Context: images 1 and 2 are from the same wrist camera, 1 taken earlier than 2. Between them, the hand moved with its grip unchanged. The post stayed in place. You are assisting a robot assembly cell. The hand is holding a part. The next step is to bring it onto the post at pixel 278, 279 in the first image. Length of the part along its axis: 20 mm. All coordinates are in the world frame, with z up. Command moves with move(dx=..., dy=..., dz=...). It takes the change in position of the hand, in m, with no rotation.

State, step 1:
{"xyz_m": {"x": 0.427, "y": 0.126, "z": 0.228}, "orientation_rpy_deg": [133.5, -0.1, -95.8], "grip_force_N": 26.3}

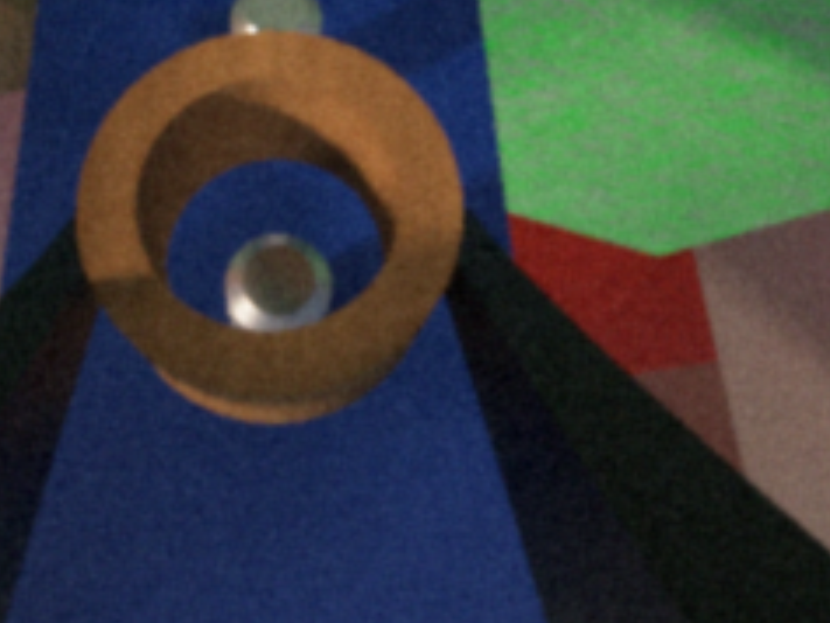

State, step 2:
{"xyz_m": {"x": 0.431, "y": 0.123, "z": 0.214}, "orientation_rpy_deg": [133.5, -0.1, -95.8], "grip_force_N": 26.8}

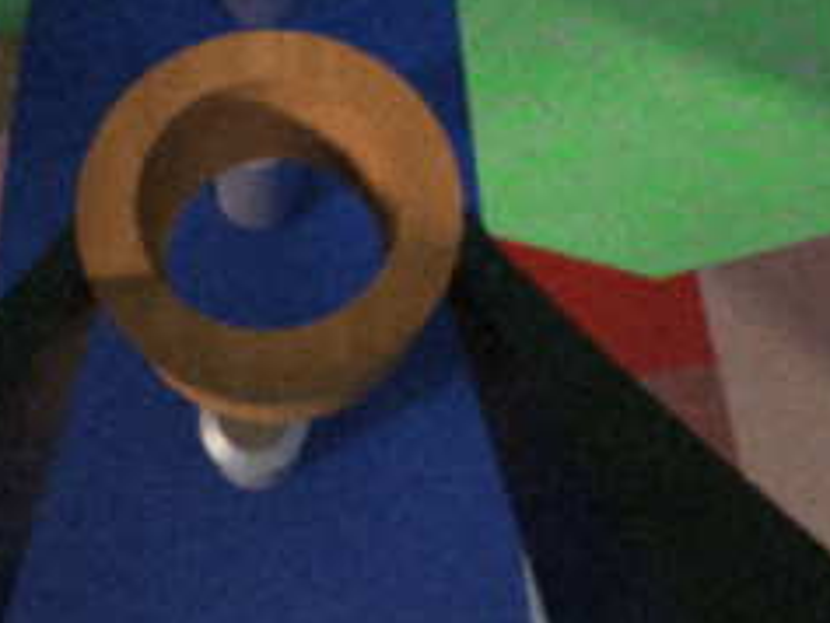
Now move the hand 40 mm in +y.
move(dx=0.000, dy=0.040, dz=0.000)
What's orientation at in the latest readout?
[133.5, -0.1, -95.8]
